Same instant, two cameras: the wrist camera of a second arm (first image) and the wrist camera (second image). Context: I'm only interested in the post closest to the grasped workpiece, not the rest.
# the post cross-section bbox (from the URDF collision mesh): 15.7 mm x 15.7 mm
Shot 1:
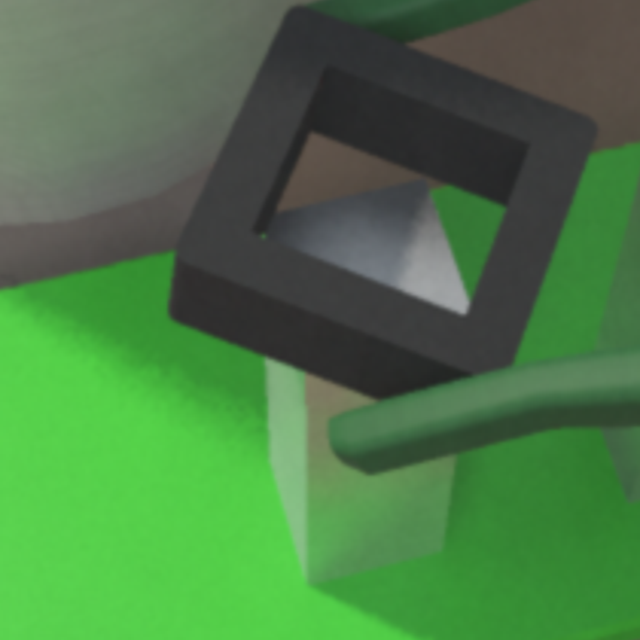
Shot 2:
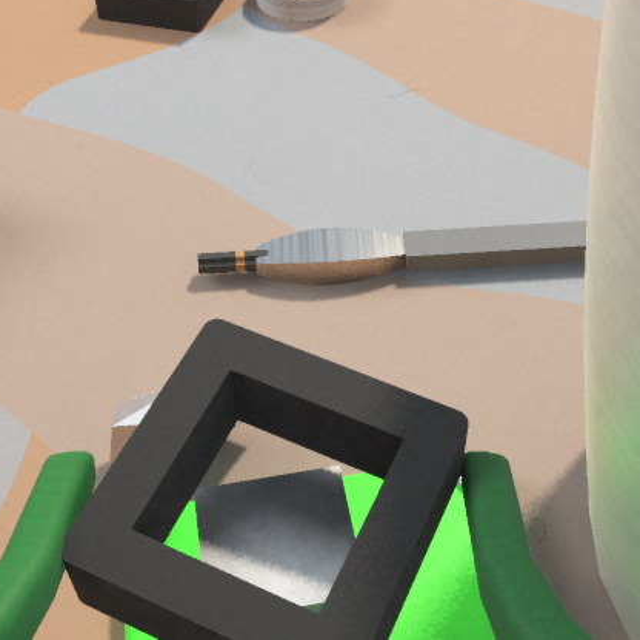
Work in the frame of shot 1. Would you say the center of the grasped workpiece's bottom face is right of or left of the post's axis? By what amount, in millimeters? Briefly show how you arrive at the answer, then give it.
Leading end at [375, 250], post at [366, 269]
Gap along the axis ≈ 2.8 mm
Pushed straight on, it lands at [374, 266]
Its miss has a component of 8.0 px right
Scale that way ≈ 11.13 px/mm
Offset = 8.0 / 11.13 = 0.7 mm
=> 0.7 mm right
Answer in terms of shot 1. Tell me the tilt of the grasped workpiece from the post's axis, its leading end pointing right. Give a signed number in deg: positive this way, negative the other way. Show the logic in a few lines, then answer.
Leading end at [375, 250]
10 mm back along its center line: [395, 184]
If it were straight, that would be at [378, 186]
The difference has a component of 16.3 px right
At about 11.89 px/mm, that's 16.3 / 11.89 = 1.4 mm
Its top leans asin(1.4 / 10) = 8° that way, so its leading end points left
=> -8
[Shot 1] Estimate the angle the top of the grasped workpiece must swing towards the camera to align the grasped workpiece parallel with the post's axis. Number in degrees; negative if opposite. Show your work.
If it were straight, the grasped workpiece would be seen about 32° from end-on
It's seen about 35° from end-on
Its top leans 35 - 32 = 3° farther from the camera, so its leading end points closer to the camera
=> 3
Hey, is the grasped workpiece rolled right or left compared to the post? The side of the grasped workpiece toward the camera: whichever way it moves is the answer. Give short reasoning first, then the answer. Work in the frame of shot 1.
Across its leading end, its midline runs from [221, 190] to [528, 309]
Matched to the post, that would run from [216, 274] to [527, 226]
So it's rolled about 35° left
=> left
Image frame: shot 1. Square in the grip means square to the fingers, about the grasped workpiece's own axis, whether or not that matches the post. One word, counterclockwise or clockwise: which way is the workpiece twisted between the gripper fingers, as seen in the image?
clockwise
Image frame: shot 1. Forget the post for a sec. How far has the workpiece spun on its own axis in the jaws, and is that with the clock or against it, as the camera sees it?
25 degrees with the clock
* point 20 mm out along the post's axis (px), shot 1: [372, 139]
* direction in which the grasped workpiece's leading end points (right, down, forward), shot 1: [-0.17, 0.40, 0.90]
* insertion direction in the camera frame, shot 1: [-0.03, 0.38, 0.93]
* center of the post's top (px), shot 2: [276, 539]
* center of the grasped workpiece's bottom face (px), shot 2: [276, 529]
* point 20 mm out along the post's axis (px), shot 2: [262, 412]
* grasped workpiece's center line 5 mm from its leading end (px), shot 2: [273, 506]
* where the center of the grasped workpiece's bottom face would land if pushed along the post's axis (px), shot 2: [278, 546]
